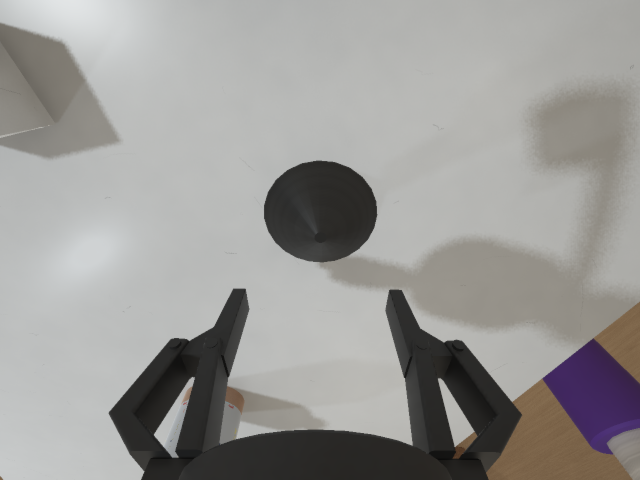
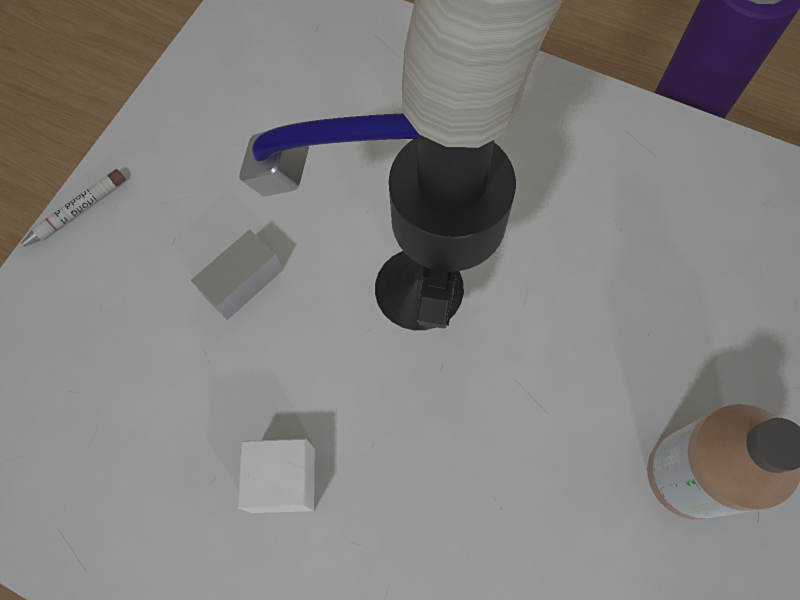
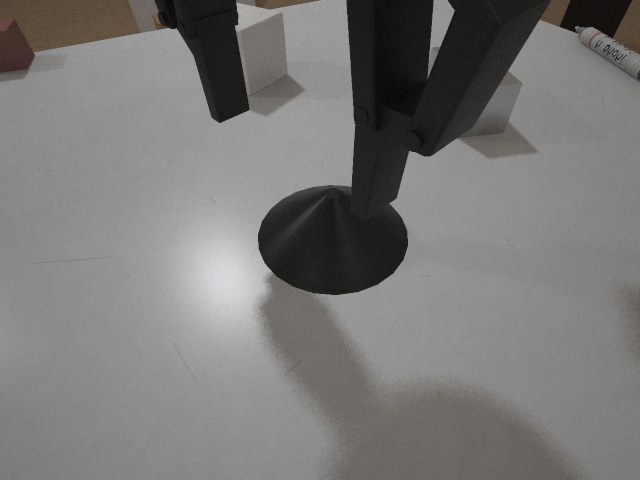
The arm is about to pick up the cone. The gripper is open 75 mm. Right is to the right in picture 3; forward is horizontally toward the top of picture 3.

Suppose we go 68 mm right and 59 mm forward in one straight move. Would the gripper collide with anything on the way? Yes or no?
No
